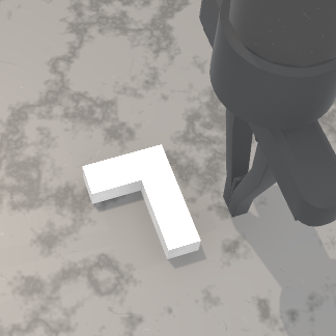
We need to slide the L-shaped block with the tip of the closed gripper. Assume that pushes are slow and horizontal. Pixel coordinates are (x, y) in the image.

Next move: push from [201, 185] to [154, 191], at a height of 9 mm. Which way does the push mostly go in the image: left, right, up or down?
left

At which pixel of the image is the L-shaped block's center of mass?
[147, 193]

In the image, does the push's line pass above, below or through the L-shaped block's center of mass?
Through it

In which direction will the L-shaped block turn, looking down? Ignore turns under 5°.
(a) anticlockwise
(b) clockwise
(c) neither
c
